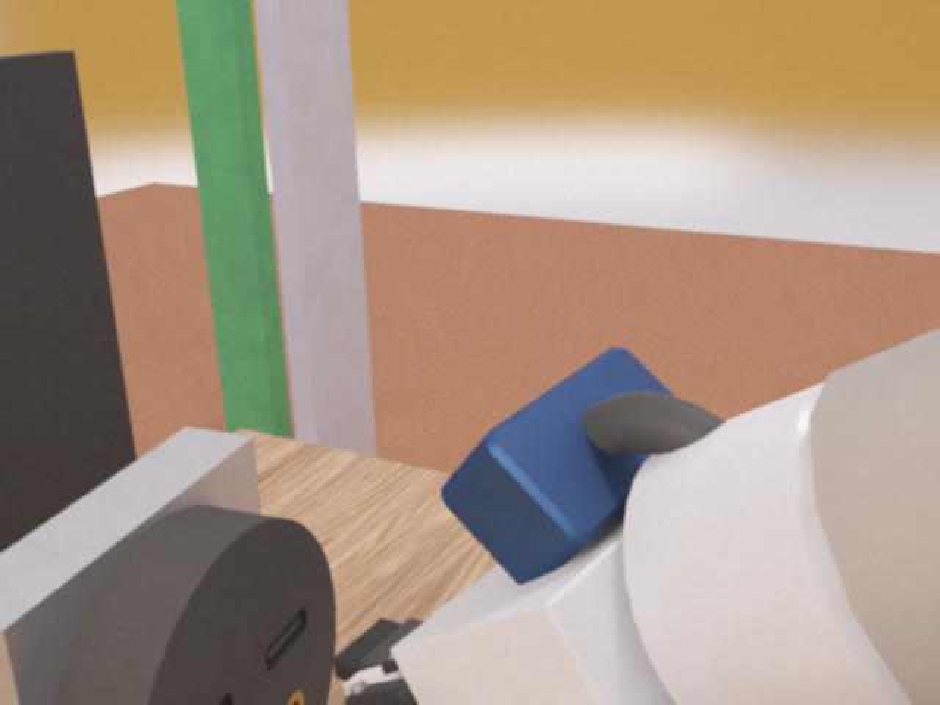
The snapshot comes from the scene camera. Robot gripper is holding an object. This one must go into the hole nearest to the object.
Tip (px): (359, 646)
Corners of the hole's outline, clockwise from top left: (305, 604), (307, 627), (267, 674), (264, 650)
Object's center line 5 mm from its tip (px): (372, 651)
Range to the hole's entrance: 34.5 cm
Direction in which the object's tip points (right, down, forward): [-0.84, -0.12, 0.53]
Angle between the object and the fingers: 31°
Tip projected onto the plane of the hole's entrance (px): (286, 631)
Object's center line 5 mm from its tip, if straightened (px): (374, 650)
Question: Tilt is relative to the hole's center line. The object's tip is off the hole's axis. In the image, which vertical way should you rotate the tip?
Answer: Down
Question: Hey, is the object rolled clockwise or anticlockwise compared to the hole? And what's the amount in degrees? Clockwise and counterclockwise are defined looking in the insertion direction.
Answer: 0°
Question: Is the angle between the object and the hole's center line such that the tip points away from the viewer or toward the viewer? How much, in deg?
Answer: 12° away
